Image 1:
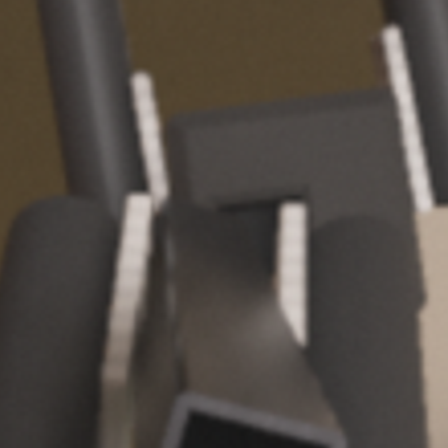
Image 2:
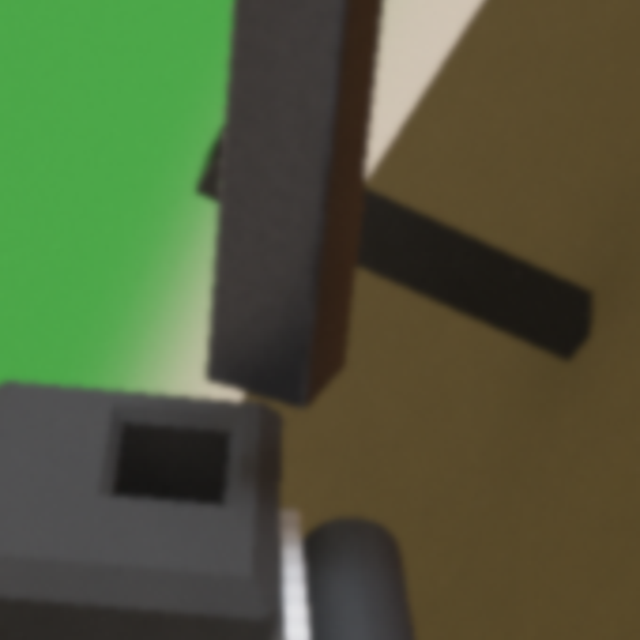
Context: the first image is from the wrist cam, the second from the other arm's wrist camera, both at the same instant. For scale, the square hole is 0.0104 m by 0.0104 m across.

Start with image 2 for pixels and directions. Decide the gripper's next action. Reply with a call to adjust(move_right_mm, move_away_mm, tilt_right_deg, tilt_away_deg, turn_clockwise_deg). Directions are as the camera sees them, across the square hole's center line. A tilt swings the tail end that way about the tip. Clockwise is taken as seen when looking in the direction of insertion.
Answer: adjust(-8.6, -0.1, 1, -10, -23)

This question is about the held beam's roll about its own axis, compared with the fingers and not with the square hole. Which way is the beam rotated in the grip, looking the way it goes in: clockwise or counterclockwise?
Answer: clockwise
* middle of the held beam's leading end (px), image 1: (191, 249)
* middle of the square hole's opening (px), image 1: (263, 242)
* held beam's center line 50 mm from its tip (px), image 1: (205, 322)
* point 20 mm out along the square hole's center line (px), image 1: (268, 234)
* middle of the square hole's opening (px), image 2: (173, 453)
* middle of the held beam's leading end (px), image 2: (276, 371)
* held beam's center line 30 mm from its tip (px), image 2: (305, 54)
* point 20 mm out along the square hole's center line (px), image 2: (187, 279)
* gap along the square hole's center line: 10.7 mm
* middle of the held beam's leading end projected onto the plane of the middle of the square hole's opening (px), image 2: (265, 461)
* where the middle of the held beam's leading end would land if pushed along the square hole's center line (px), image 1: (192, 252)
